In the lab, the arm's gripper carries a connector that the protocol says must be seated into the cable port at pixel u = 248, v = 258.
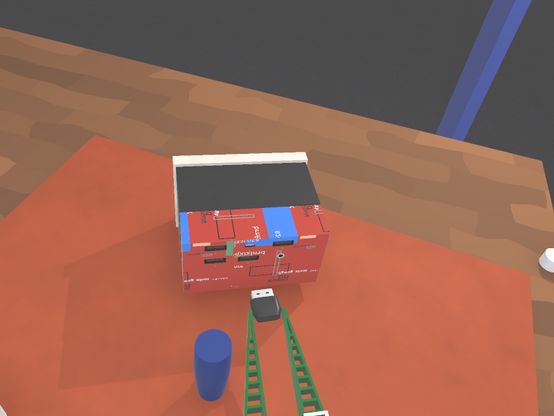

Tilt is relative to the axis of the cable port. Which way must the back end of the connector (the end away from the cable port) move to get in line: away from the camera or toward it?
Away from the camera
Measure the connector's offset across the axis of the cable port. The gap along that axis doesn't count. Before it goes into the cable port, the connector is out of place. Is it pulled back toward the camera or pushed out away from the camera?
Pushed out
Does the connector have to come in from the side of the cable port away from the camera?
Yes
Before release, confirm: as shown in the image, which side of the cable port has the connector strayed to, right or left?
Right
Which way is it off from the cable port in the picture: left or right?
Right
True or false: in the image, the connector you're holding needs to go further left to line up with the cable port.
True
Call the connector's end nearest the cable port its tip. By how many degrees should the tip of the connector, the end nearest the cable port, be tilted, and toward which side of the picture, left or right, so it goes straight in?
2.7° to the right
